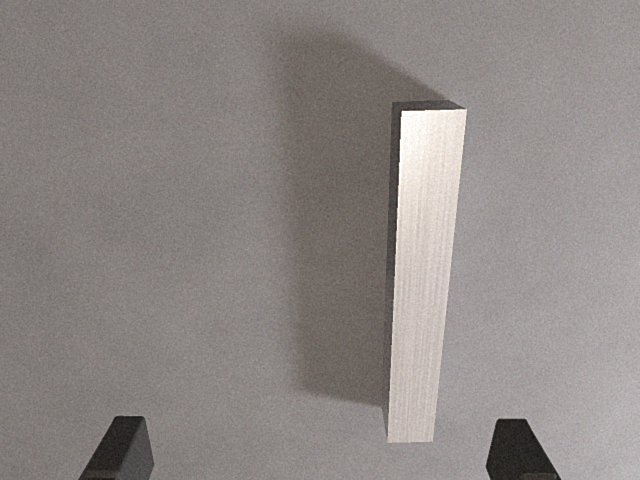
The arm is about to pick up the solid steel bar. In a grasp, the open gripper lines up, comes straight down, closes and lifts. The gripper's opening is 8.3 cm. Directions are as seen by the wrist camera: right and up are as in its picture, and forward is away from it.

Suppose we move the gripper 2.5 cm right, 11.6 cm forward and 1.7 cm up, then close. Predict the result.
It's held firmly, and lifts cleanly.
